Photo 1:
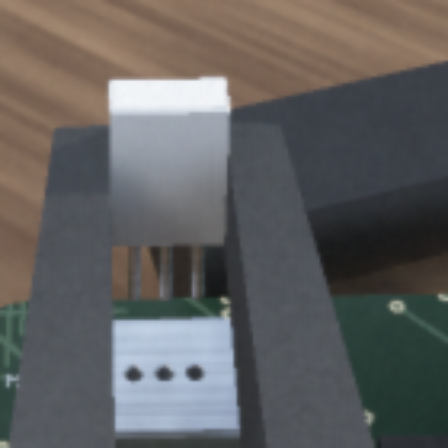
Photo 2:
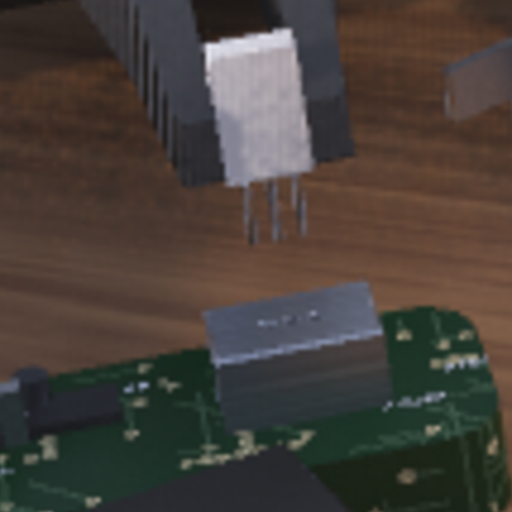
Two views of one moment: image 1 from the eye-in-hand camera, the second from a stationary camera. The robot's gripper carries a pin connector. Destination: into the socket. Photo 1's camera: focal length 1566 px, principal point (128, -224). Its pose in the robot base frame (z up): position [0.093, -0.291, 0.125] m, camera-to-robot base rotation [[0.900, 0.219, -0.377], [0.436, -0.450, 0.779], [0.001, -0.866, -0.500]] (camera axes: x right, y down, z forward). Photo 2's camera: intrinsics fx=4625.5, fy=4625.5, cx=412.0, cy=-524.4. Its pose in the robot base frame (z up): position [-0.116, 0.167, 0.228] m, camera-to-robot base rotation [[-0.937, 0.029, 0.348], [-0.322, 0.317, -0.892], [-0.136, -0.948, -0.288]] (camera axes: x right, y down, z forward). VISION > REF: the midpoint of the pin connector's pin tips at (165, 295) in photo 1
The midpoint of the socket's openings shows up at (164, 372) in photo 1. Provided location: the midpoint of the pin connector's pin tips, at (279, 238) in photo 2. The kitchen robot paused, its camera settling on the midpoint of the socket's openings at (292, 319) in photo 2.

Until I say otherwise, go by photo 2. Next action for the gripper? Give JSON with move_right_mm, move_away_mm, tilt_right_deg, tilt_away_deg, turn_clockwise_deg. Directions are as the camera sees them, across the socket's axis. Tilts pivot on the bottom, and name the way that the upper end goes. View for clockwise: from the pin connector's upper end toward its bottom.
{"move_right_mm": 0.0, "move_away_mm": 0.1, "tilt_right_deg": 0, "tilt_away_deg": 0, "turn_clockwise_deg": 0}
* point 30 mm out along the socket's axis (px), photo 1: (169, 94)
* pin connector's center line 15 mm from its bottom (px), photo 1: (167, 155)
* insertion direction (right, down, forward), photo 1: [0.00, 0.87, 0.50]
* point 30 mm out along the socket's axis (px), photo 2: (247, 42)
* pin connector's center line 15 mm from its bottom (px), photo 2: (257, 99)
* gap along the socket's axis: 9.0 mm
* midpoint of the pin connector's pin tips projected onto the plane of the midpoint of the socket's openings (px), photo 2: (292, 319)
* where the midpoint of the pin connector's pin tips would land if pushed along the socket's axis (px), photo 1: (164, 371)
